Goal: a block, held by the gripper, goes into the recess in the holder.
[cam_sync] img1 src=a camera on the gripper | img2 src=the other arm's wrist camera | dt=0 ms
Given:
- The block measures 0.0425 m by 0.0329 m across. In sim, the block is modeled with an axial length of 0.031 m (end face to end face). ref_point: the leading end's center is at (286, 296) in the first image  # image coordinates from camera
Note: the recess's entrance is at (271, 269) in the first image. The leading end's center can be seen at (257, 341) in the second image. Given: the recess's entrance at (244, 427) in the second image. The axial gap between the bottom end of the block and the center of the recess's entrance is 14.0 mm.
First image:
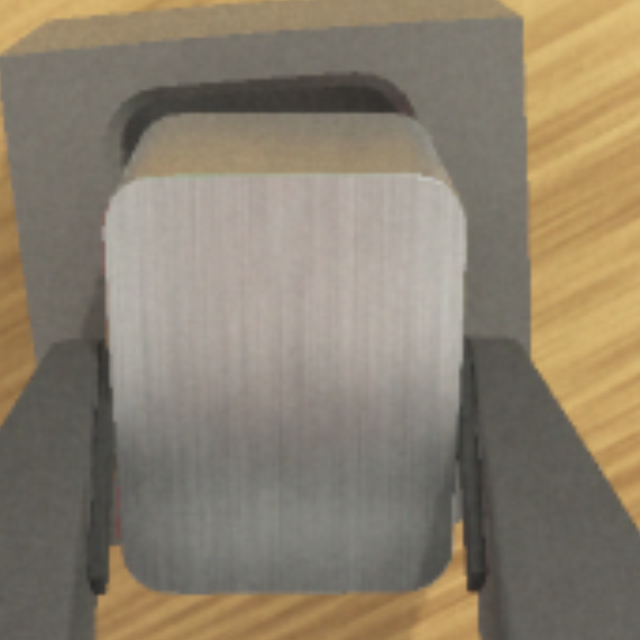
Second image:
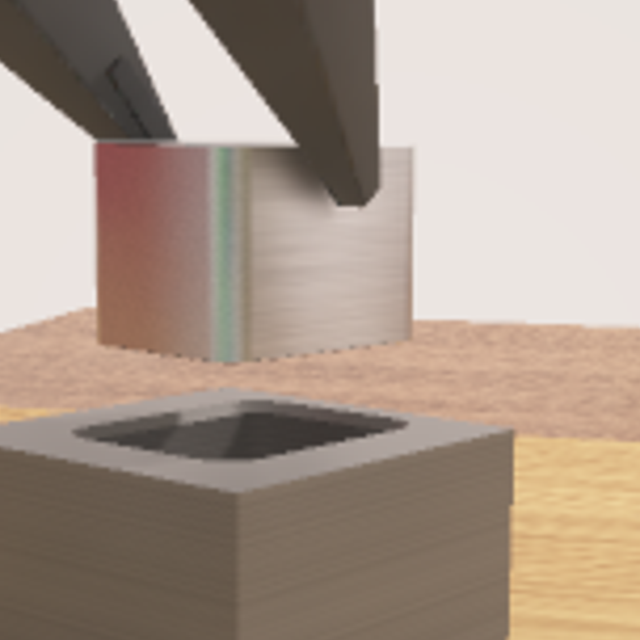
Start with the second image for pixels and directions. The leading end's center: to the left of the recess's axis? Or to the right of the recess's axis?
right

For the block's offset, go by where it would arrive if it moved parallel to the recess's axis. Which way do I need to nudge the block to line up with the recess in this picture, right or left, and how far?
Left, 2.0 mm

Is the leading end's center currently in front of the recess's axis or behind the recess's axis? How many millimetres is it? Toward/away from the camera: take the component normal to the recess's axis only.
0.7 mm in front

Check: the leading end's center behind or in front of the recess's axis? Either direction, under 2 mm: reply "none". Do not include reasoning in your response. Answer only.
none

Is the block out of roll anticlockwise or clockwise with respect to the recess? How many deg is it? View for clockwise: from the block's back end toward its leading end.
4.0 degrees clockwise

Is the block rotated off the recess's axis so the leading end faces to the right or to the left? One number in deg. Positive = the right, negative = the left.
0.3

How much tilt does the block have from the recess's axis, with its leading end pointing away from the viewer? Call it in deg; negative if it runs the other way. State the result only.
0.2
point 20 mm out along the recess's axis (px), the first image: (269, 321)
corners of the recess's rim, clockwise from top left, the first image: (114, 106), (400, 85), (417, 423), (152, 442)
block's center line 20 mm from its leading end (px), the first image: (285, 357)
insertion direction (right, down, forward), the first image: [-0.01, -0.38, 0.93]
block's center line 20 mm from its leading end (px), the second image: (256, 213)
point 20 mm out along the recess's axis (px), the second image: (244, 302)
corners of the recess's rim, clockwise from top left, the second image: (67, 432), (256, 400), (412, 423), (229, 461)
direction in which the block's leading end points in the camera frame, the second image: [-0.01, 0.98, 0.19]
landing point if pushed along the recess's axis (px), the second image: (256, 428)
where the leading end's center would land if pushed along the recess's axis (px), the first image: (286, 262)

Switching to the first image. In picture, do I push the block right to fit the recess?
No

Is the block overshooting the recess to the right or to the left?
right

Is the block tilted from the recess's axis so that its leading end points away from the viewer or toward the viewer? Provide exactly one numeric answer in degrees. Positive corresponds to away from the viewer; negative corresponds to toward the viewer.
-0.4
